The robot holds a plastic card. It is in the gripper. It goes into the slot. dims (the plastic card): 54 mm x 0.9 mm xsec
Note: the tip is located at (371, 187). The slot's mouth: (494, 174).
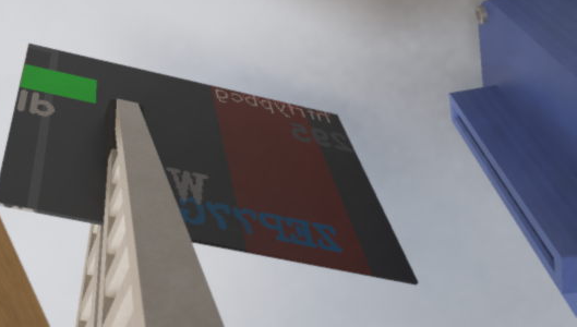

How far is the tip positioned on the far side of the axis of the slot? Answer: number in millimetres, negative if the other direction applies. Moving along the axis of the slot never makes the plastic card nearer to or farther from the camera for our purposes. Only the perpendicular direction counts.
+1
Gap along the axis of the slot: 26 mm
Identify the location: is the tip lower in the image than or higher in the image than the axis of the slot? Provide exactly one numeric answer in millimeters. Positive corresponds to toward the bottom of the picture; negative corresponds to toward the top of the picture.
-1
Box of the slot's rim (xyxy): [454, 109, 552, 266]
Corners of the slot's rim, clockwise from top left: (454, 109), (552, 257), (552, 266), (455, 117)
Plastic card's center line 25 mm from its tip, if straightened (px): (265, 201)
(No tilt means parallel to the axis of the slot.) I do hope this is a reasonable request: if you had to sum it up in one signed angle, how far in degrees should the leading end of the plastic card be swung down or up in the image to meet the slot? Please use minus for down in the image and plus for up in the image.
+18°
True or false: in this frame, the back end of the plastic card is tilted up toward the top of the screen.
True
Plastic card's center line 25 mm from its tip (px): (274, 166)
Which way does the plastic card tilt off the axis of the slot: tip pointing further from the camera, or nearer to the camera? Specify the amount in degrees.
30 deg further
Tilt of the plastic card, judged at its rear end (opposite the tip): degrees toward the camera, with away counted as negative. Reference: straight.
30°
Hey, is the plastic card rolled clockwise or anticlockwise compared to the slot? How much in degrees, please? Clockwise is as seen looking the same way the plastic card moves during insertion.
9 deg clockwise
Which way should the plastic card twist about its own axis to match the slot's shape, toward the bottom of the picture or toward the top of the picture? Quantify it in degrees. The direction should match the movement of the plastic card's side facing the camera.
9 deg up
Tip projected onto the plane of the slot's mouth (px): (492, 170)
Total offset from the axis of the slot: 2 mm
